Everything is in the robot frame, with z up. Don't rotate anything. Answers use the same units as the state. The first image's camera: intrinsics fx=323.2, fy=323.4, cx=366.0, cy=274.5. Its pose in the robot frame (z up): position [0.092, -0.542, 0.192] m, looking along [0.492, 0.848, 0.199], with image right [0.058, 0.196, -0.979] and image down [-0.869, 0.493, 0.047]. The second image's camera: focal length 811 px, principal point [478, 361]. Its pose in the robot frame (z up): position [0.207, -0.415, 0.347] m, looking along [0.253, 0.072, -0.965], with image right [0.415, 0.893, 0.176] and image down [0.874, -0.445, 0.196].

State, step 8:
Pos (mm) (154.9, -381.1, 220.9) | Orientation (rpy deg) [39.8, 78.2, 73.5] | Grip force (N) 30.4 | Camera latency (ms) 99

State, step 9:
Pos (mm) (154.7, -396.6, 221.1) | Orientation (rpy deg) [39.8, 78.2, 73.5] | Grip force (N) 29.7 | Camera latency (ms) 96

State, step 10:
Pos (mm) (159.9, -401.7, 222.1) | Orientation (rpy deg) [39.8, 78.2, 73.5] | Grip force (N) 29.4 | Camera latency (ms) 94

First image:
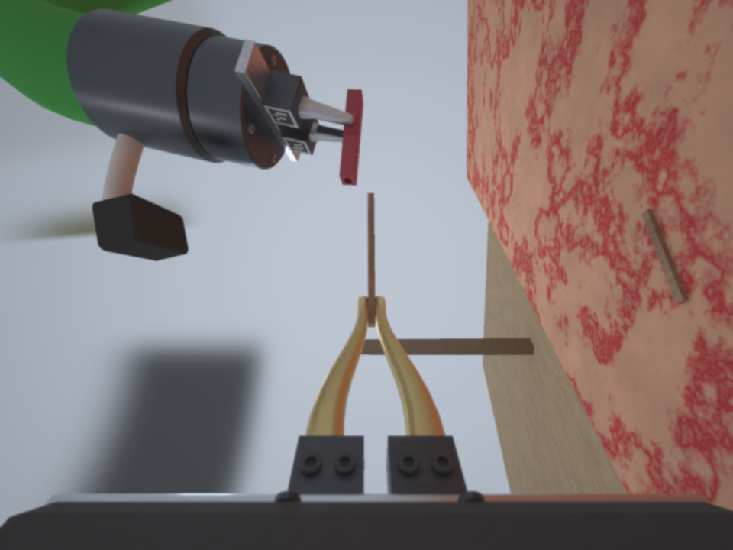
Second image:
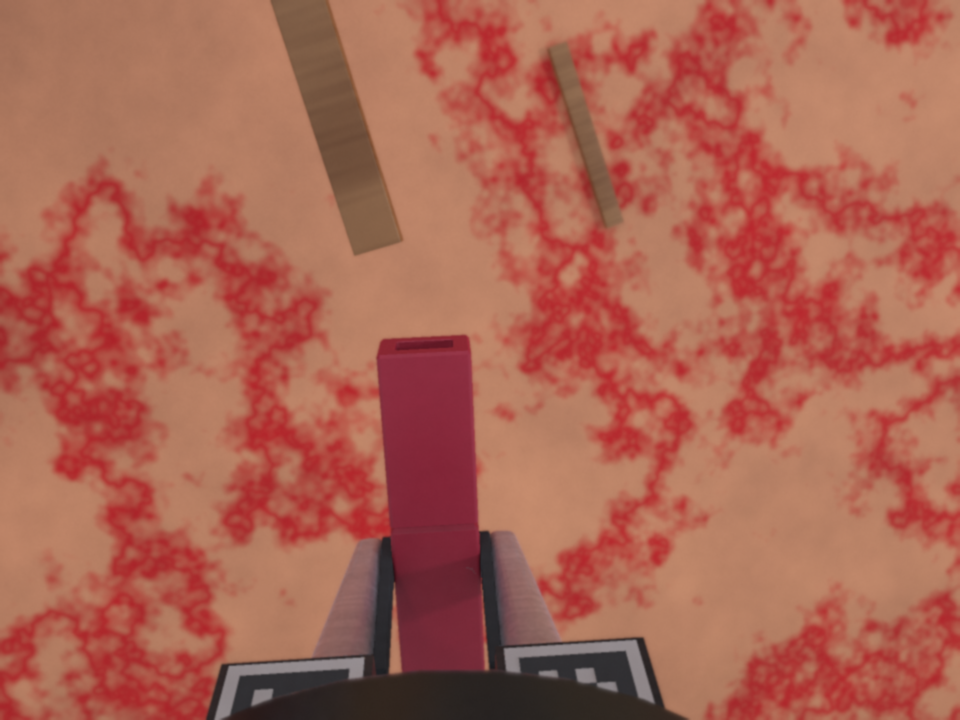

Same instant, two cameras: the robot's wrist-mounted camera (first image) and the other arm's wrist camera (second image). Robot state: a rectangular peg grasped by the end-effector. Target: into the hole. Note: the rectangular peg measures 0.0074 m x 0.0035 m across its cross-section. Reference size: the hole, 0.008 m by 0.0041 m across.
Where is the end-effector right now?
(159.9, -401.7, 222.1)
